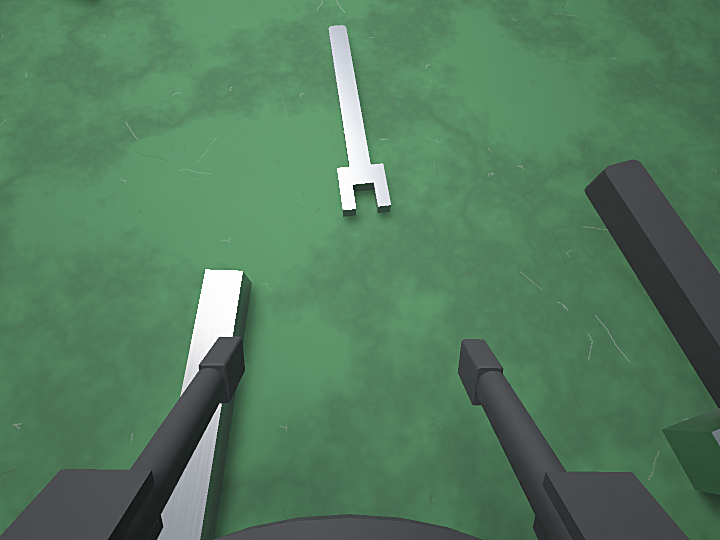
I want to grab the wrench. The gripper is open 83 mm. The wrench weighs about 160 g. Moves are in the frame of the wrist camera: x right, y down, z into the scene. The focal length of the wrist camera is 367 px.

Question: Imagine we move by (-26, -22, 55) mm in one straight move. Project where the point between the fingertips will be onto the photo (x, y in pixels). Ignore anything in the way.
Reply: (306, 291)

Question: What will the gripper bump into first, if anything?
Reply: The steel bar

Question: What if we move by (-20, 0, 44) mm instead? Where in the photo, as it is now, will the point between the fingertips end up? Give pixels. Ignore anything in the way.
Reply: (314, 335)

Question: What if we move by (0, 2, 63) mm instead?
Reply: (354, 333)
